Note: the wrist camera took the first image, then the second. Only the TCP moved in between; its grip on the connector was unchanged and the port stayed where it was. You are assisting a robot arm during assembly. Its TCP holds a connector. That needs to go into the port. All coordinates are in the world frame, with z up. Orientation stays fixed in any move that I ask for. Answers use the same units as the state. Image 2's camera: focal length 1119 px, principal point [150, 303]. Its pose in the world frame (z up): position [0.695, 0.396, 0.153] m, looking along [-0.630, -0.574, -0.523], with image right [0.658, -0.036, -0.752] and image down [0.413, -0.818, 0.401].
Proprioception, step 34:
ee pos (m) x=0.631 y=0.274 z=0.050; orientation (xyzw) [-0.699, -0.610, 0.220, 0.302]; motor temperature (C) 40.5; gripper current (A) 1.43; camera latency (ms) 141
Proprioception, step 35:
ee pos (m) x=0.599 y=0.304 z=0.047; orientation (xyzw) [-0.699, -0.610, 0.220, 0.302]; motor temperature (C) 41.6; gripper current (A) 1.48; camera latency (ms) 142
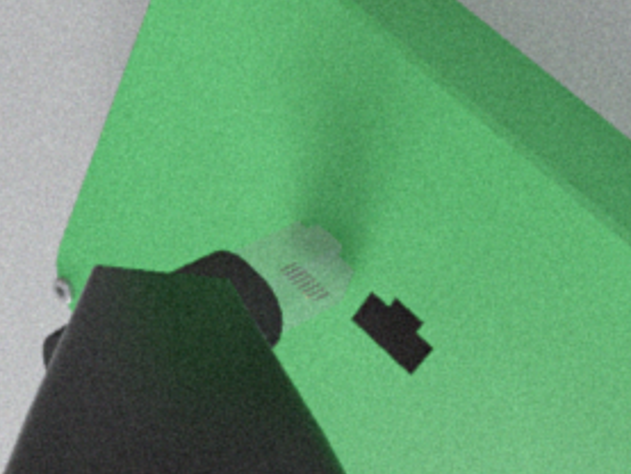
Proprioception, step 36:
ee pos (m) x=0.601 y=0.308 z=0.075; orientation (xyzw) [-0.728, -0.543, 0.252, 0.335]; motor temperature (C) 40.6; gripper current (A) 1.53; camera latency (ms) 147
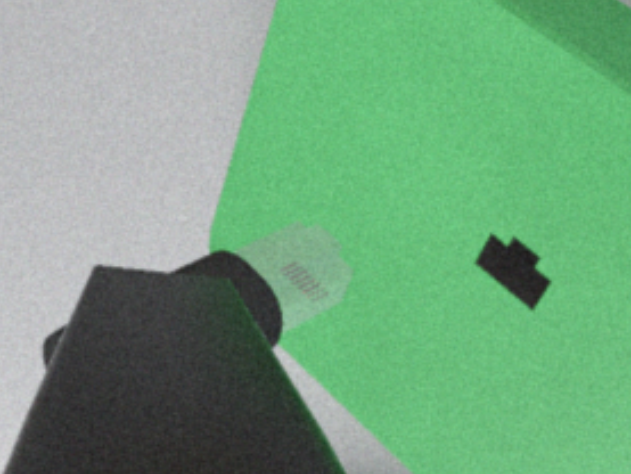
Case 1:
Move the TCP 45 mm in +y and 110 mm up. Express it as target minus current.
x=0.000 y=0.045 z=0.110
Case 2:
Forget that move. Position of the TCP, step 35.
x=0.599 y=0.304 z=0.047
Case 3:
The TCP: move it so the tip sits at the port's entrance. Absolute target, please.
x=0.615 y=0.299 z=0.046
